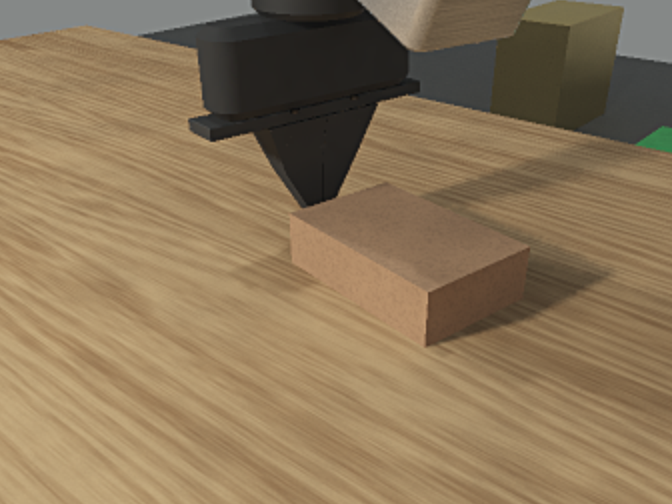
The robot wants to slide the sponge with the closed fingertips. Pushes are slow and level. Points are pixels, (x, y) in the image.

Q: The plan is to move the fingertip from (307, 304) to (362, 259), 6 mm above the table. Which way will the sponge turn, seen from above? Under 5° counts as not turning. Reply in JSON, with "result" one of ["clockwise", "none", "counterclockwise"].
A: {"result": "clockwise"}

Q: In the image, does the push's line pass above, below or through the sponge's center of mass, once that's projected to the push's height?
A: Above it

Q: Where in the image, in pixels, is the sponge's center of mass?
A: (403, 254)

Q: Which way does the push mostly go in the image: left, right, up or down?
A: right
